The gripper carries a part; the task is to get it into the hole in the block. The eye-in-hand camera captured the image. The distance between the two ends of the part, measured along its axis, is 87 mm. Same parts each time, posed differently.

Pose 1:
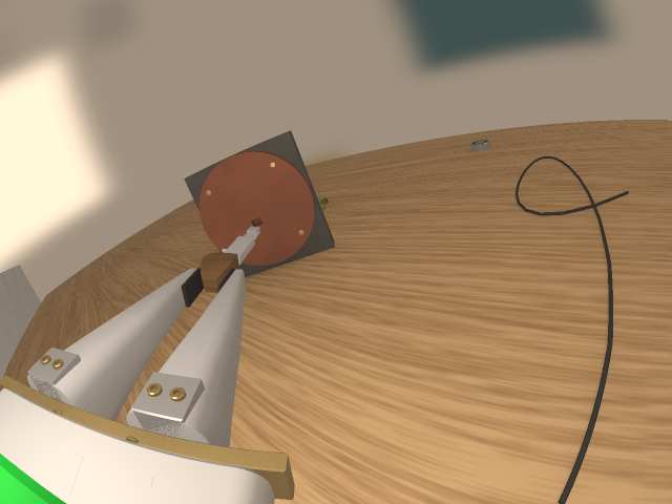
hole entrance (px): x=257, y=222
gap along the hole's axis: 20.9 mm

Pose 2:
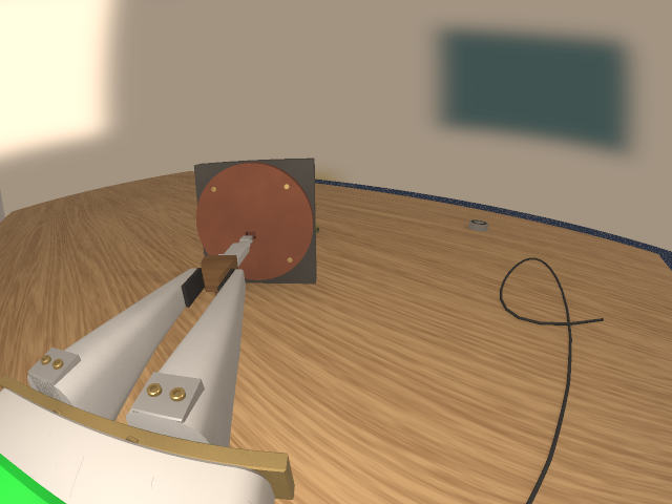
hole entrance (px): x=250, y=235
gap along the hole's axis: 9.2 mm

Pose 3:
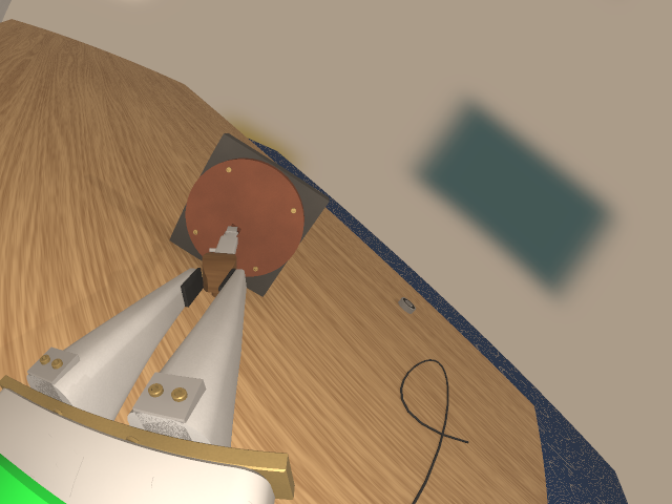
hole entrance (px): x=235, y=229
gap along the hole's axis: 7.5 mm

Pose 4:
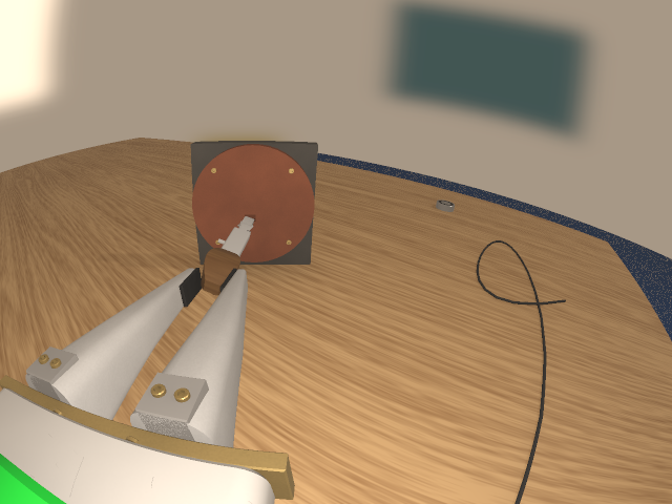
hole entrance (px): x=250, y=218
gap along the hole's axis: 11.5 mm
